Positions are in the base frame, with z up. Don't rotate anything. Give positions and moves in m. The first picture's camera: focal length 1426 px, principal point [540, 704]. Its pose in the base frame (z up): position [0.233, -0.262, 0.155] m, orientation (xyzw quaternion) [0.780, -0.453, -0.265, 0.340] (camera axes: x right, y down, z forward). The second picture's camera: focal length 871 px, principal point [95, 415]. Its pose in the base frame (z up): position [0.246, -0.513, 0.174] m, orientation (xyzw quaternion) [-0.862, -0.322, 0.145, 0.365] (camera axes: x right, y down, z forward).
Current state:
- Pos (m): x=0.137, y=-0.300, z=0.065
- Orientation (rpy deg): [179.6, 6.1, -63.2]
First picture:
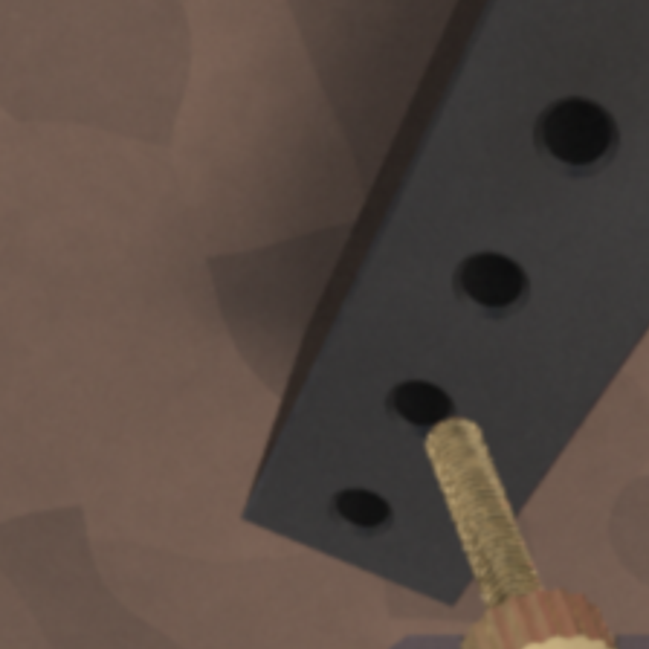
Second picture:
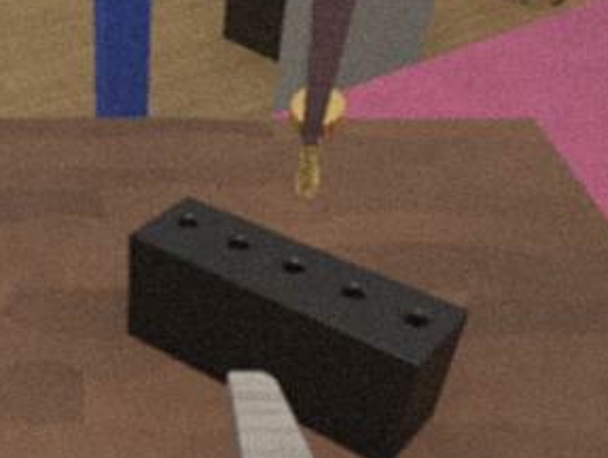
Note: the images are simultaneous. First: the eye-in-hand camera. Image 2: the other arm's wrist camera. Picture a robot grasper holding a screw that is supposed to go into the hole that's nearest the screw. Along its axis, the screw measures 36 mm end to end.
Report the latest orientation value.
[179.6, 6.1, -63.2]

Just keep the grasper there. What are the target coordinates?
x=0.137, y=-0.300, z=0.065

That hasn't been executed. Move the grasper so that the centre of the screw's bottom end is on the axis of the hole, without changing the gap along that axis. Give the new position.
x=0.138, y=-0.300, z=0.065
